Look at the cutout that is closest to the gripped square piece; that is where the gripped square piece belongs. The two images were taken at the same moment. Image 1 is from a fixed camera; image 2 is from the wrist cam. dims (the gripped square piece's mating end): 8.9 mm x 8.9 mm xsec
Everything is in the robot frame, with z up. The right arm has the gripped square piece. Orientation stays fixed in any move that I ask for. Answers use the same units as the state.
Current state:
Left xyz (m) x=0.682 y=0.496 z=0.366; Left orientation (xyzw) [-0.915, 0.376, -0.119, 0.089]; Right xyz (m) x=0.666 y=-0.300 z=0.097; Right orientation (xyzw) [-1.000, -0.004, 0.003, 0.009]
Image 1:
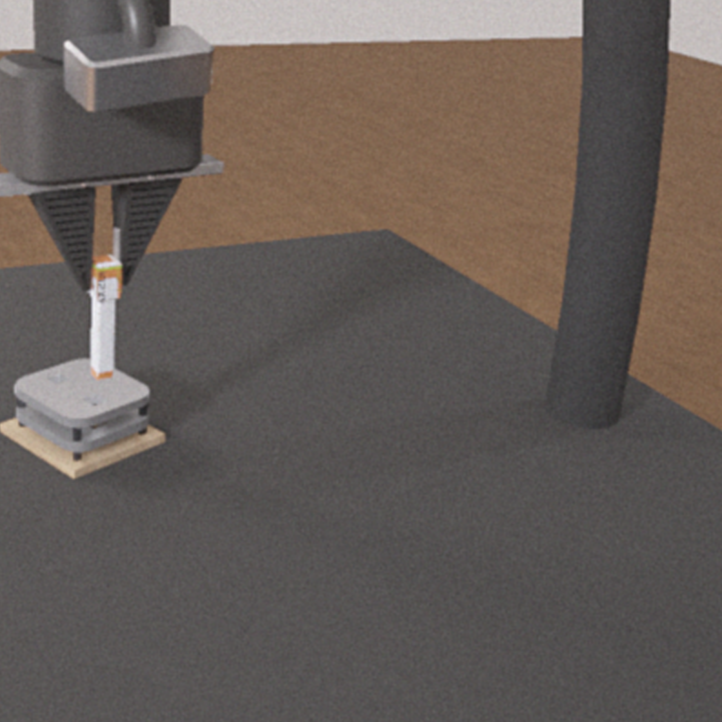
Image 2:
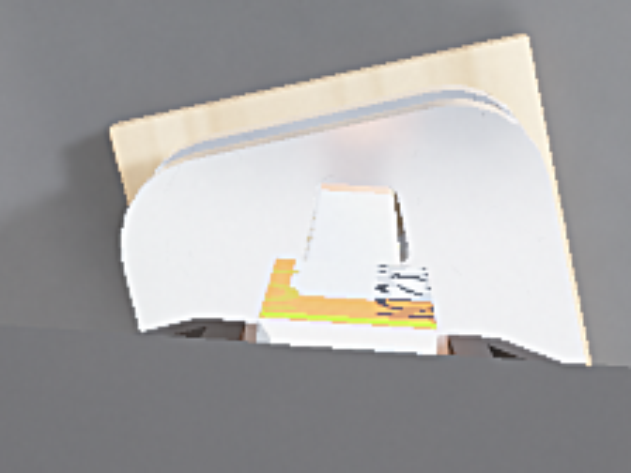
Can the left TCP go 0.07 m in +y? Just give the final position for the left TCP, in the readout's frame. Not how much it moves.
x=0.682 y=0.566 z=0.366
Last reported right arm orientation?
[-1.000, -0.004, 0.003, 0.009]
